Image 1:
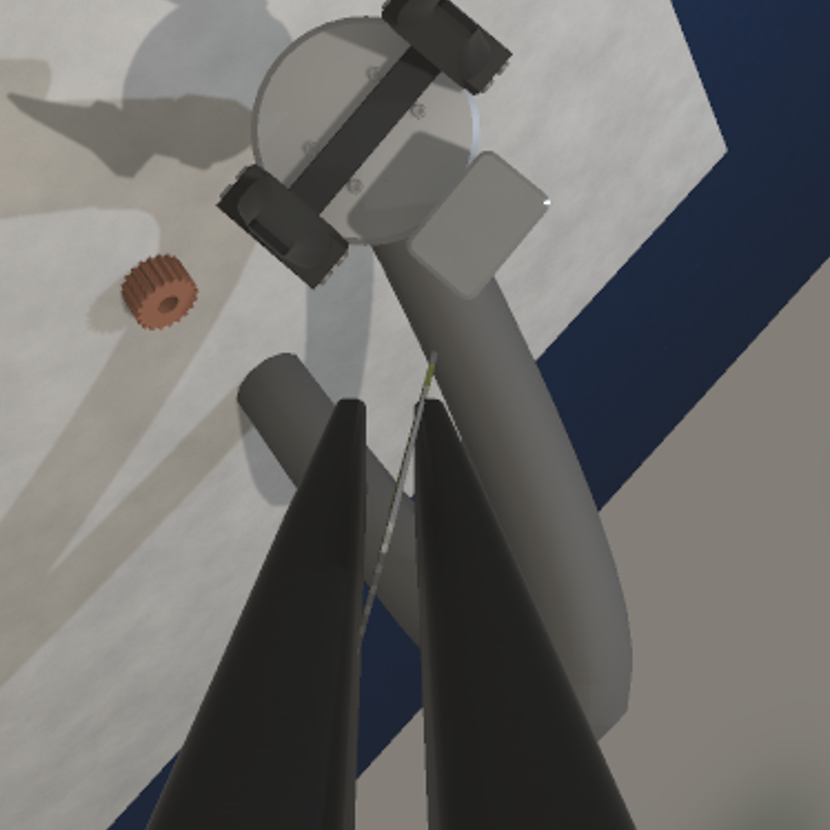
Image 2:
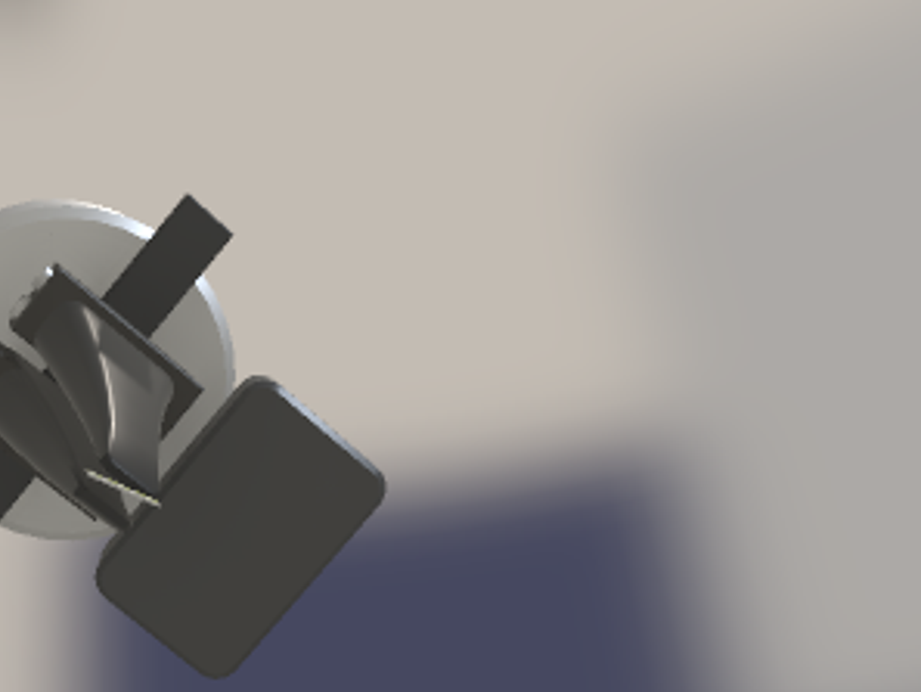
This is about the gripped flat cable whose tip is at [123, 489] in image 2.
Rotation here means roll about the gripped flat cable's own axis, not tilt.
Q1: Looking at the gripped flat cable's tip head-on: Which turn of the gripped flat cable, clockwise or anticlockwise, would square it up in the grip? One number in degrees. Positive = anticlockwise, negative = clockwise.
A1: -15
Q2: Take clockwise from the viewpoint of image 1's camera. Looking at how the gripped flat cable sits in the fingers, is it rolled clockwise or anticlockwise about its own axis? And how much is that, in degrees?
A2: 15 degrees clockwise
